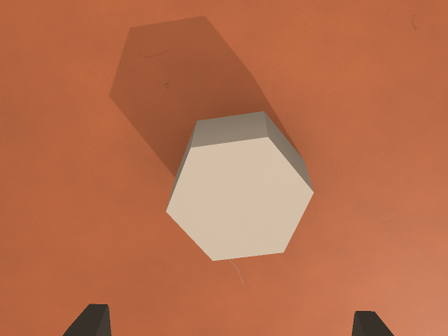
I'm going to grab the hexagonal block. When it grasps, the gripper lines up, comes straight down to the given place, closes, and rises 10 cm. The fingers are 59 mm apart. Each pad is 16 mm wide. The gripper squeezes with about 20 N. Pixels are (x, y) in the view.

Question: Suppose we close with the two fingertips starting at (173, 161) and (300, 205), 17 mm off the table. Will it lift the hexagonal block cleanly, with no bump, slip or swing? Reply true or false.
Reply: true
